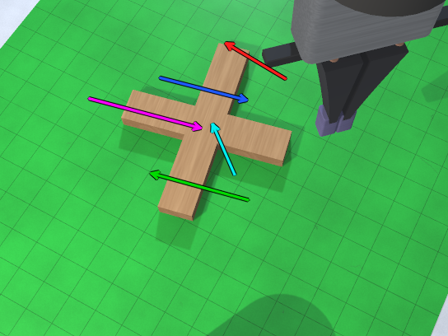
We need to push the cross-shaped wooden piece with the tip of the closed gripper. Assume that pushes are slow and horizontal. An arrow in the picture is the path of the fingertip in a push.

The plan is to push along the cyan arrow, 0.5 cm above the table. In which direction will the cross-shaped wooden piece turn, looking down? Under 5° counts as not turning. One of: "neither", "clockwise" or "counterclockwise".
counterclockwise
